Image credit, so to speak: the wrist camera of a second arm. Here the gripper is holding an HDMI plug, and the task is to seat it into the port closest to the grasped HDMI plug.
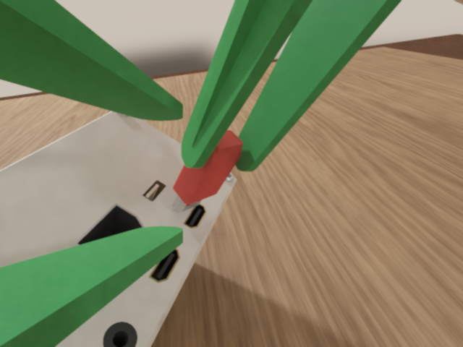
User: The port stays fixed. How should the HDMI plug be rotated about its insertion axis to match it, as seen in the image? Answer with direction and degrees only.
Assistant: counterclockwise 27 degrees
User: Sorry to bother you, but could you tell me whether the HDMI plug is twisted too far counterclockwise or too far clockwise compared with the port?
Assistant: Clockwise
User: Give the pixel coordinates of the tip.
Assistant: [187, 204]
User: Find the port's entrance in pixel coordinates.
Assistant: [196, 215]
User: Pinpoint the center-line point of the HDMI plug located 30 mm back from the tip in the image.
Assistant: [216, 154]
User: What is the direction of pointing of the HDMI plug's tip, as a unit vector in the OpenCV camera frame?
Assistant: [-0.44, 0.69, 0.58]
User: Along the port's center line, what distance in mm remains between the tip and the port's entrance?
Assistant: 2 mm
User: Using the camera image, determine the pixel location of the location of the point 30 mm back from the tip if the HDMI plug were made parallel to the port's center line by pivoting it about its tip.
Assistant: [216, 154]
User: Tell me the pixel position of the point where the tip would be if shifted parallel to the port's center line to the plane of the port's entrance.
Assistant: [185, 208]
